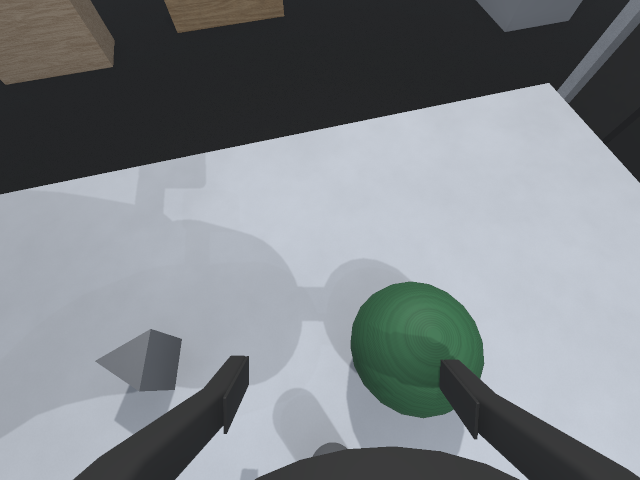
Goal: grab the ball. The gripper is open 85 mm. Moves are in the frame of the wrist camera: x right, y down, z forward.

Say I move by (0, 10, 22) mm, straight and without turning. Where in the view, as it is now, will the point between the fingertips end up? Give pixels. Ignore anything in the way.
(340, 373)

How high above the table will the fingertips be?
45 mm

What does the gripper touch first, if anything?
The ball

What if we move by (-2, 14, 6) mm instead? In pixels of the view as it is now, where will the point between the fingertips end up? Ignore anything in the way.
(338, 395)

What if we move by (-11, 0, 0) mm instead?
(320, 371)

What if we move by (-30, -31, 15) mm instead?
(281, 295)

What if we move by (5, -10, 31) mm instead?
(348, 329)

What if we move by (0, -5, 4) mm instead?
(343, 357)

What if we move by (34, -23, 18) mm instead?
(409, 310)

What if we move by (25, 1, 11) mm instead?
(394, 363)

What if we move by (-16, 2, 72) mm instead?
(312, 327)
